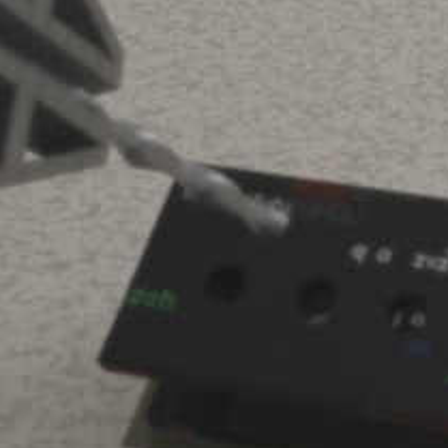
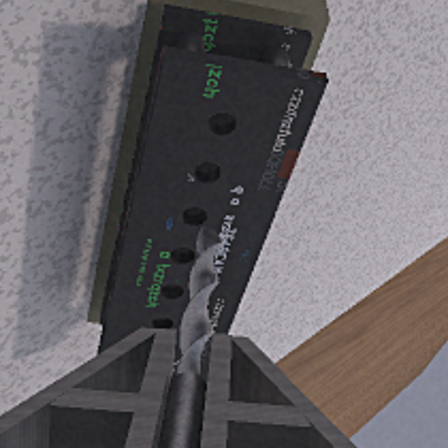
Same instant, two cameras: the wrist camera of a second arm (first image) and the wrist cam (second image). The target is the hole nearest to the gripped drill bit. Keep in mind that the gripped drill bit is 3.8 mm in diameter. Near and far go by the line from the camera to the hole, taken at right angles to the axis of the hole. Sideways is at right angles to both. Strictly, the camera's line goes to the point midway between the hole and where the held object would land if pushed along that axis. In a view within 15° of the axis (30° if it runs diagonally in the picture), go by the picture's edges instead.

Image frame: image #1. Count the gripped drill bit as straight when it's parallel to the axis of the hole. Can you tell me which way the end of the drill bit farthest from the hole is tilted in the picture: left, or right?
Left

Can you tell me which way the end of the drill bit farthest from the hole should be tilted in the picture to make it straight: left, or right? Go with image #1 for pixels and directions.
Right

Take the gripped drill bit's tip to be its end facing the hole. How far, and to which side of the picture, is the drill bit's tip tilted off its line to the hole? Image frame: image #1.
20.4° to the right
